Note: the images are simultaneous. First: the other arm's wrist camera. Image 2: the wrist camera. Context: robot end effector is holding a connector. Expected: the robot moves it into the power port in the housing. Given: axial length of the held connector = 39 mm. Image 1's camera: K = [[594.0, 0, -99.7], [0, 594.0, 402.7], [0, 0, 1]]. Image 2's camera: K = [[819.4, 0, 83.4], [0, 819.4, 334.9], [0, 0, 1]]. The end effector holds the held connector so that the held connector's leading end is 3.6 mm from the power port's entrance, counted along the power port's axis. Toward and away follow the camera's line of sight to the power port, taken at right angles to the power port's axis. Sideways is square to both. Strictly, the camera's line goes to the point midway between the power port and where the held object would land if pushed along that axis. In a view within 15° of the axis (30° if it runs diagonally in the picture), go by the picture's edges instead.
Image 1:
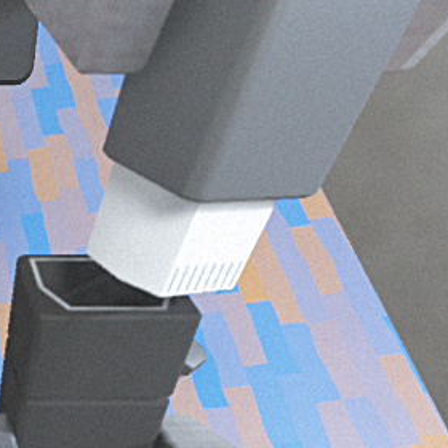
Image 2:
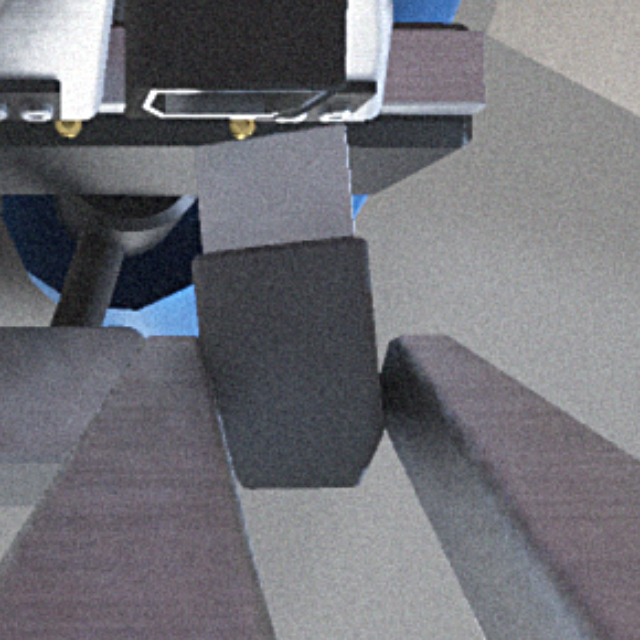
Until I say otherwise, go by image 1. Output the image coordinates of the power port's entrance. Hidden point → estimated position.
(103, 282)
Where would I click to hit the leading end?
(163, 270)
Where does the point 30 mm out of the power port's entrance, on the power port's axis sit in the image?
(165, 26)
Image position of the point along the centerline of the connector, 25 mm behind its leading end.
(255, 48)
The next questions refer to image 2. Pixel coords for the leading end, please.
(272, 142)
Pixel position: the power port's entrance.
(226, 104)
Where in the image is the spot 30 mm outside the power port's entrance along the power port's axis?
(222, 372)
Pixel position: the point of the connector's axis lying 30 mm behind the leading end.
(296, 398)
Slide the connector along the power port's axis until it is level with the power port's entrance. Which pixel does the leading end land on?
(273, 110)
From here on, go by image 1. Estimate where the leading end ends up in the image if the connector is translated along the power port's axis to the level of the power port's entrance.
(156, 295)
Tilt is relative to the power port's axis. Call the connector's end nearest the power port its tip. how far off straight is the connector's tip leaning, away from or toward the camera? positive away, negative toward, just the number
-4°
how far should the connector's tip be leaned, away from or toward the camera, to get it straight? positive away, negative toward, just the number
+4°
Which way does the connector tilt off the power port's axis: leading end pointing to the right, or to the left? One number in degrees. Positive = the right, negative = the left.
-5
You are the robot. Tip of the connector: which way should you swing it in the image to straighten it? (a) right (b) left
a
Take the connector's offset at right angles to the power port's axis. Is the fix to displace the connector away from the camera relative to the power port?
Yes
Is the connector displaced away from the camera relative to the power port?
No
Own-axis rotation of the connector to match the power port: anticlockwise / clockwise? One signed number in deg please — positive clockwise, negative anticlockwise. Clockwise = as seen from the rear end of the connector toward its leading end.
+21
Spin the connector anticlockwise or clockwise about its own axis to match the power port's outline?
clockwise
